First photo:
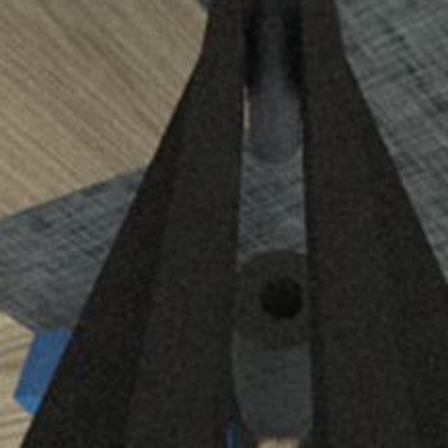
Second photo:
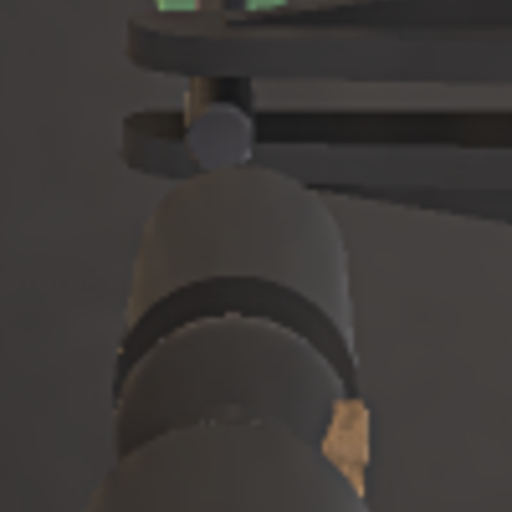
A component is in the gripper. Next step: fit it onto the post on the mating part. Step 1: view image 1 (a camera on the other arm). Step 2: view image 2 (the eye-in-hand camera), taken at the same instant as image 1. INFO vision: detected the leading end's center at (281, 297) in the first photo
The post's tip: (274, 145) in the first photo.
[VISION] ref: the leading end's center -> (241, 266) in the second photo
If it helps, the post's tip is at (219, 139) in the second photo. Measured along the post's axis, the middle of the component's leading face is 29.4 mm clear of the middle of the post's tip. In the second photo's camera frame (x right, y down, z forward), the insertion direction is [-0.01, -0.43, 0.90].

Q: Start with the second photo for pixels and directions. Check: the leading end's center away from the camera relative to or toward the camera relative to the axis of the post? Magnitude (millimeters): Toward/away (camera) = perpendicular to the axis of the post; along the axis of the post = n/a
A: 1 mm away
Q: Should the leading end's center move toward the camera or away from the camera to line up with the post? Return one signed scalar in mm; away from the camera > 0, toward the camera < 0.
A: -1
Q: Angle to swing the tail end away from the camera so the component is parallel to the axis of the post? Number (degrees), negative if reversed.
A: 1
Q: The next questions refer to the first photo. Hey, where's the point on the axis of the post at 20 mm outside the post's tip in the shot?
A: (276, 246)
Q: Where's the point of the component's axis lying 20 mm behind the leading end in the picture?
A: (280, 365)
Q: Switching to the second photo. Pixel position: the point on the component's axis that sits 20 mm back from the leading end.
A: (236, 371)
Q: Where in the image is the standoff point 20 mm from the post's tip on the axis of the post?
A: (219, 214)
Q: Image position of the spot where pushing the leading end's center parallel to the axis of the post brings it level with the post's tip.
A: (239, 148)
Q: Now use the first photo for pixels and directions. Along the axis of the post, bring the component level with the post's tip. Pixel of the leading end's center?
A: (280, 157)
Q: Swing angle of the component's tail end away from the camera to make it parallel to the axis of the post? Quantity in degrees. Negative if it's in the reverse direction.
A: -1
